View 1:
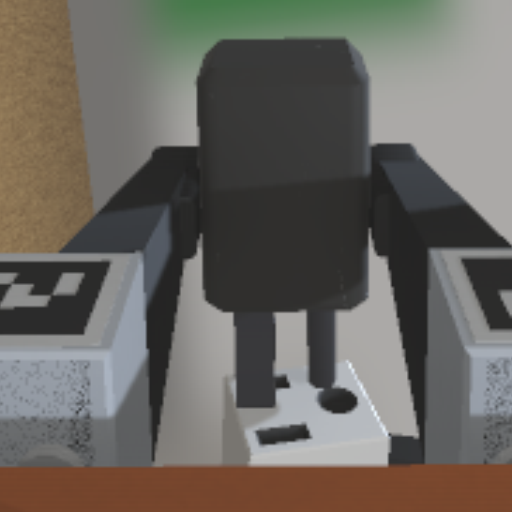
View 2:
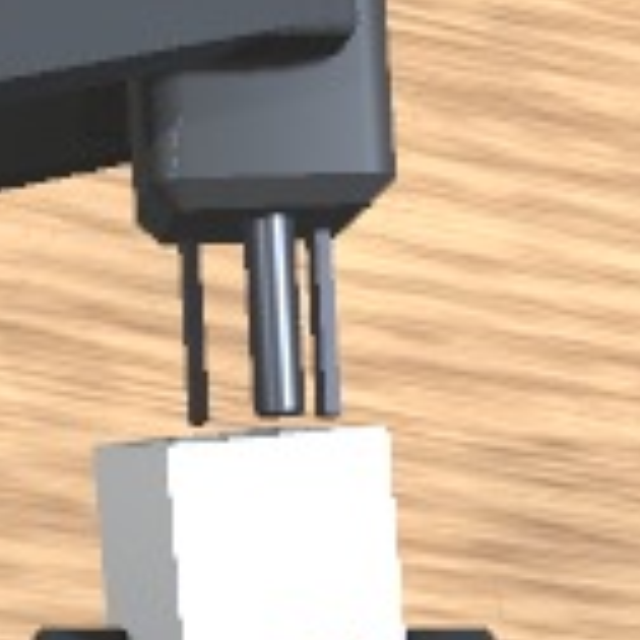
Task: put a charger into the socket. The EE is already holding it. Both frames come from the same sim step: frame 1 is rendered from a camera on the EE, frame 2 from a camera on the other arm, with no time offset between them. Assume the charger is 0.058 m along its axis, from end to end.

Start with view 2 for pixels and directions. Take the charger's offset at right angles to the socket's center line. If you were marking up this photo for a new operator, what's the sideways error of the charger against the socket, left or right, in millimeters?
Right, 4 mm
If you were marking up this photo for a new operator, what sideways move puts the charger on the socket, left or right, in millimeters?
Left, 4 mm
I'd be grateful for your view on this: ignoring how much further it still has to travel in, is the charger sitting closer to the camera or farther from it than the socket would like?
farther
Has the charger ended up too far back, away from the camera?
Yes
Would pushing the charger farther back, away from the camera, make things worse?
Yes
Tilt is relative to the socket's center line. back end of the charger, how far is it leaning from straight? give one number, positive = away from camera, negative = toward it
+3°
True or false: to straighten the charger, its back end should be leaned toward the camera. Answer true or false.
true
